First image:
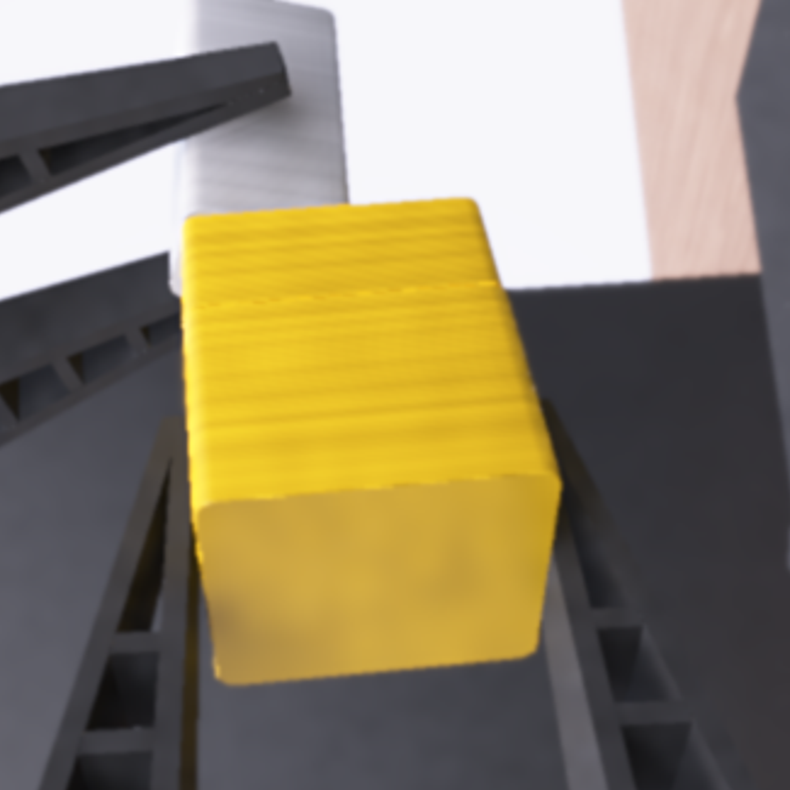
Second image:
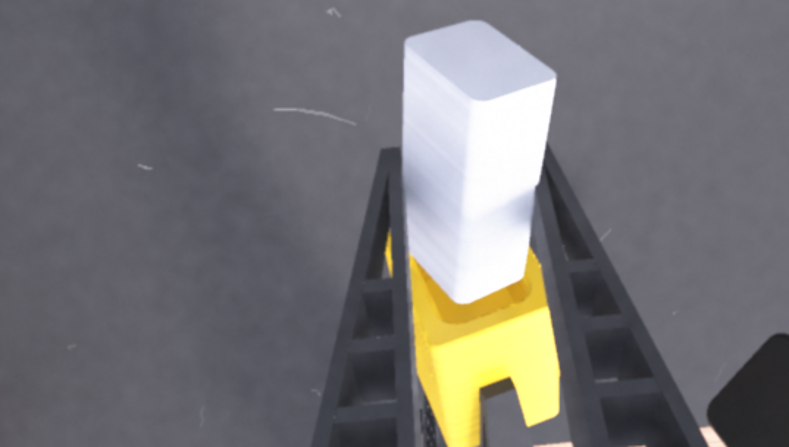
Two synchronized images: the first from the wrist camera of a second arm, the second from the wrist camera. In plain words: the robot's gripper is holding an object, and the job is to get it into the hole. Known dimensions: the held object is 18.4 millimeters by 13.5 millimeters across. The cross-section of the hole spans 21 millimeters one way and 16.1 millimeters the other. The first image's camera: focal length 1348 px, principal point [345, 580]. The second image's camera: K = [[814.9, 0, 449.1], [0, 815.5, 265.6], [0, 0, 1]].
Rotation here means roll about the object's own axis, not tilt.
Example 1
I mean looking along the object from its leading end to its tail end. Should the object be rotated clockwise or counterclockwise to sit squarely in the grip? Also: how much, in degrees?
Counterclockwise, 30°
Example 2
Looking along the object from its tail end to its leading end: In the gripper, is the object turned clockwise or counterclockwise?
Counterclockwise
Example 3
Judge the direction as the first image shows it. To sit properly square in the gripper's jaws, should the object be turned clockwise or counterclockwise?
Counterclockwise
